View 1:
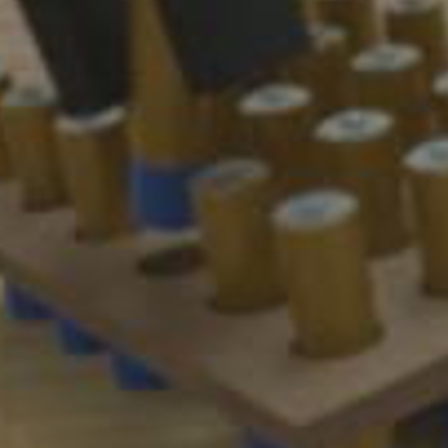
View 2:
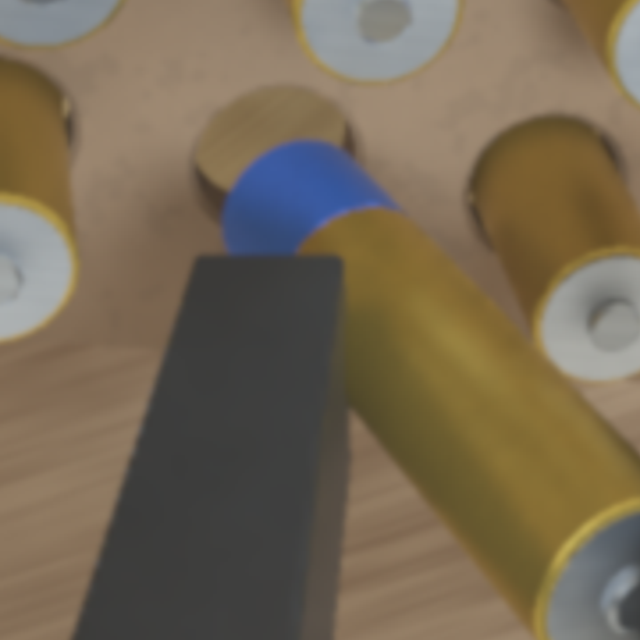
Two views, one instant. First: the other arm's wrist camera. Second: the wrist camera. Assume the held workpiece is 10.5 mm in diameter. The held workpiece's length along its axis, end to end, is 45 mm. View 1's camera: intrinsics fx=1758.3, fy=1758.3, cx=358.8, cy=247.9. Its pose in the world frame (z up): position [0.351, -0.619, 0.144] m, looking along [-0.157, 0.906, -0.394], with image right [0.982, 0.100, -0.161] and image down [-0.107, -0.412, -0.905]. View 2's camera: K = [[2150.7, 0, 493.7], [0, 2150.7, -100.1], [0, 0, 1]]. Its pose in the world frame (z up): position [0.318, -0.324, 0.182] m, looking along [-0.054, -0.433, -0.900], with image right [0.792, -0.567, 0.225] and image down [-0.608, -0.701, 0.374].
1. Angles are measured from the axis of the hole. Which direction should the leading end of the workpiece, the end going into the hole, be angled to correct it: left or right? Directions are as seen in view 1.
right
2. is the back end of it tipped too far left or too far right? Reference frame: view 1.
right
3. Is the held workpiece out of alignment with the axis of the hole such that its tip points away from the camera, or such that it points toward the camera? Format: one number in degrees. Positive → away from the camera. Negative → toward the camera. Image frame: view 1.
+11
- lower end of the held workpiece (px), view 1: (171,214)
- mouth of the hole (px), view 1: (179,258)
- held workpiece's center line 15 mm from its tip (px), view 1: (170,120)
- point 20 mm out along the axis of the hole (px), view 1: (150,127)
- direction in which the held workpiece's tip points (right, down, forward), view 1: [-0.04, 0.84, 0.54]
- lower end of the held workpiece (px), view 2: (292,207)
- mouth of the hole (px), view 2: (277,163)
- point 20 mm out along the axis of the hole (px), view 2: (320,318)
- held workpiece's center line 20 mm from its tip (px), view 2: (422,355)
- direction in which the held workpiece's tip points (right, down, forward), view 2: [-0.47, -0.33, 0.82]
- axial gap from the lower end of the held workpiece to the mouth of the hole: 7 mm
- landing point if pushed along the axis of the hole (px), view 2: (279,160)
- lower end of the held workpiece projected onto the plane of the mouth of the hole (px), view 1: (181,257)
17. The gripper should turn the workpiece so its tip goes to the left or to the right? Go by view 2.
So the tip goes to the right.
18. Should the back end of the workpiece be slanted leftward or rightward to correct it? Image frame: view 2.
It should be slanted leftward.
